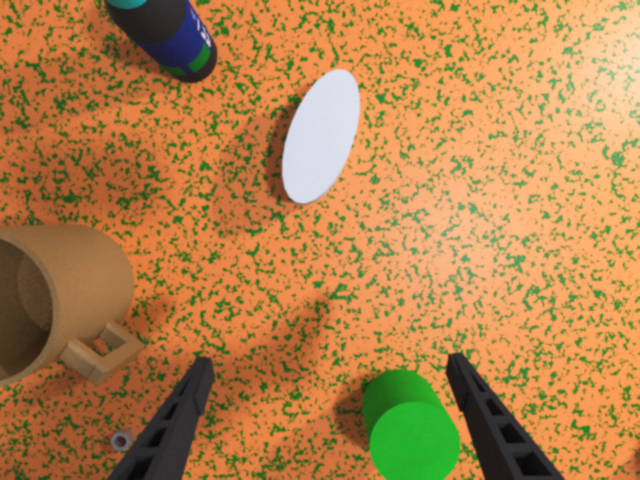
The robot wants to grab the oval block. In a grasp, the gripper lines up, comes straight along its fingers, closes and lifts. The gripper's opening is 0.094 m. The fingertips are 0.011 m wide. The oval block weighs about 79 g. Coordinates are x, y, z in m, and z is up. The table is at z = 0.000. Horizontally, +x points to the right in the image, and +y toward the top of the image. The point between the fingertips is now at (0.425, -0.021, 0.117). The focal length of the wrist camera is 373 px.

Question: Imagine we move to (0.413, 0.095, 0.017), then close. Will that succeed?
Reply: Yes
